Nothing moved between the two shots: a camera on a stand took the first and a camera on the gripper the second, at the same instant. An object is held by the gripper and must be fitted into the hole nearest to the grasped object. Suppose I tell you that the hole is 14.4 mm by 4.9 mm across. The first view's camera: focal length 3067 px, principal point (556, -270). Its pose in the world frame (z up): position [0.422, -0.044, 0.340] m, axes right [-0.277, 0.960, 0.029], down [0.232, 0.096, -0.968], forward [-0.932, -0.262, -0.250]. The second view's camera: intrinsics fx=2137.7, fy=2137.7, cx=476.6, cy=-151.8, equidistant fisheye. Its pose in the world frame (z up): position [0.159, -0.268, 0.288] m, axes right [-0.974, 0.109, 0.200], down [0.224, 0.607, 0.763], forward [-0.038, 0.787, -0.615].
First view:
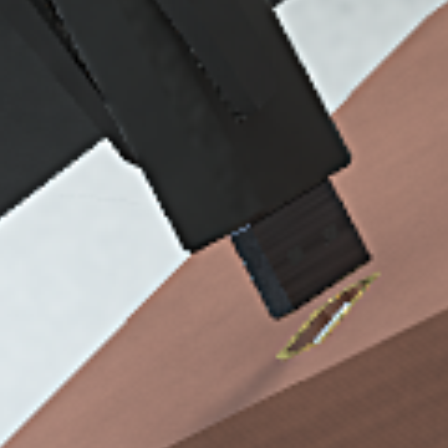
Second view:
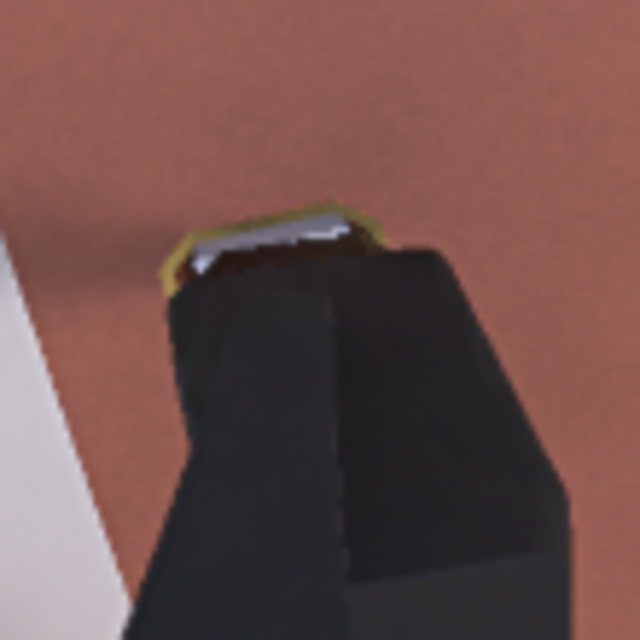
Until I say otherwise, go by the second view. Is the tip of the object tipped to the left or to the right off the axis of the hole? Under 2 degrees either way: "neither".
left

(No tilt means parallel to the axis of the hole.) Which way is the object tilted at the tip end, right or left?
Left

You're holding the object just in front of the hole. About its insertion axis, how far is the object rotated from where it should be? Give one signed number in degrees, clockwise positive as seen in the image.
+9°

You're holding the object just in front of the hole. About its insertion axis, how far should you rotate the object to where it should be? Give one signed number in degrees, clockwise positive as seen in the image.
-9°

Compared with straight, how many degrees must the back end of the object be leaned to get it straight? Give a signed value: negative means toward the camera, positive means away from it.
+2°

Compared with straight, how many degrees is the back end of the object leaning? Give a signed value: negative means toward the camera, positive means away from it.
-2°
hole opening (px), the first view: (324, 319)
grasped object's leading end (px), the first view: (317, 293)
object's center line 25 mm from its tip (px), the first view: (192, 58)
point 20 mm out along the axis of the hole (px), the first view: (213, 138)
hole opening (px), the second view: (273, 257)
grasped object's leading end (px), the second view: (292, 267)
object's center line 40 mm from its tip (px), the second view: (406, 588)
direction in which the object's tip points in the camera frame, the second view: [-0.23, -0.26, 0.94]
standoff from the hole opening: 2.2 mm
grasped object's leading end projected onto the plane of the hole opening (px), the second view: (291, 253)
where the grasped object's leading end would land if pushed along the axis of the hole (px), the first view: (330, 313)
